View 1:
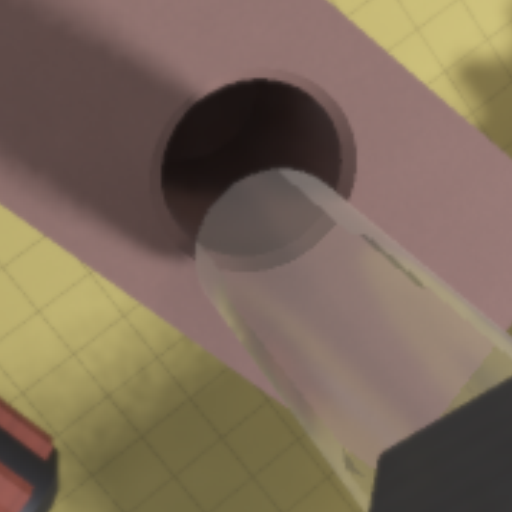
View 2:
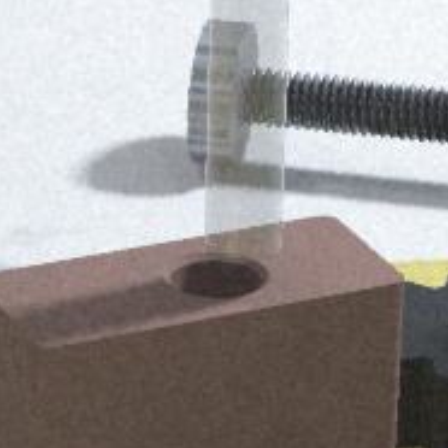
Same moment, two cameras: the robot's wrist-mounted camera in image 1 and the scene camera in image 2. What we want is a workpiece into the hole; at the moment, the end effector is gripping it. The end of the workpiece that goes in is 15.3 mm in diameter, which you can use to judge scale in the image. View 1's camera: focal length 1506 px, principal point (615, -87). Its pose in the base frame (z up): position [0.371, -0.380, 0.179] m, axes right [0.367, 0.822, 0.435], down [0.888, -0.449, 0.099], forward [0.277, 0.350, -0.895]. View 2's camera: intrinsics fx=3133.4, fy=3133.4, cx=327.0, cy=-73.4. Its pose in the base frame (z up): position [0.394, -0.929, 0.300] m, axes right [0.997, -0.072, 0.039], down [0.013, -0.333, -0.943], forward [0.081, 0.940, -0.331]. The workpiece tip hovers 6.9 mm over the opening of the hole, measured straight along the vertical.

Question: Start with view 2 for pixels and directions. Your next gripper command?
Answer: Tilt the workpiece's tail end 2.0° nearer to the camera, pivoting on its leading end. Move the workpiece 5.1 mm to the left and 2.1 mm further from the camera. Then guide it straight in.
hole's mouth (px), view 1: (256, 170)
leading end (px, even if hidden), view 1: (271, 244)
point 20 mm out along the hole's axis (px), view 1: (305, 227)
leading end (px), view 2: (242, 248)
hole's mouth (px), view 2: (216, 274)
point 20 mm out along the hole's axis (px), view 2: (219, 182)
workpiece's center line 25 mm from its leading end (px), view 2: (246, 129)
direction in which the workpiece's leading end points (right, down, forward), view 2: [-0.04, 0.95, 0.30]
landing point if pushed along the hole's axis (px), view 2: (241, 280)
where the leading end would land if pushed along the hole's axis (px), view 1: (256, 224)
